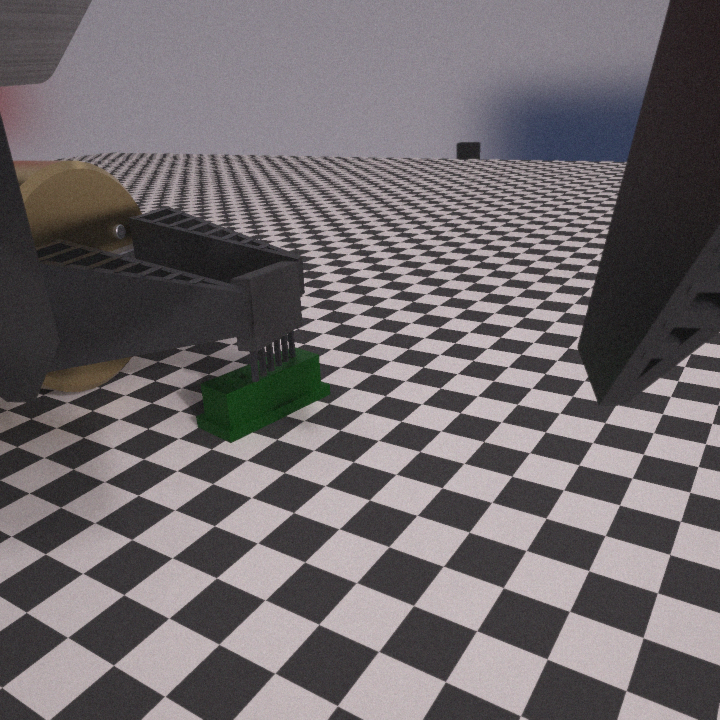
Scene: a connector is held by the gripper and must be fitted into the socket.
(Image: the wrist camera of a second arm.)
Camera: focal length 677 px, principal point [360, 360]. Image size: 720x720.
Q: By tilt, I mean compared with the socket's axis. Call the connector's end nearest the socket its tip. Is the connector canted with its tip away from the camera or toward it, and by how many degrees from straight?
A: Tip toward the camera, 5.8°
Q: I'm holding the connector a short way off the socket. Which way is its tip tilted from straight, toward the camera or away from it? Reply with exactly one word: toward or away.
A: toward
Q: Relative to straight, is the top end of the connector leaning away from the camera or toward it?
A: It leans 5.8 degrees away from the camera.
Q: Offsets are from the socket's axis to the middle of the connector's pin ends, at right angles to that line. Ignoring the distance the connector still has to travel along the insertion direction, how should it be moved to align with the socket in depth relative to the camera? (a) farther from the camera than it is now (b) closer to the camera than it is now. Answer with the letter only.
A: a
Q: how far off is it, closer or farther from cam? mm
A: closer, 4.3 mm
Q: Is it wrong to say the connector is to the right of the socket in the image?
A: No
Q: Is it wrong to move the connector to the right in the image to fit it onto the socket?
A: Yes
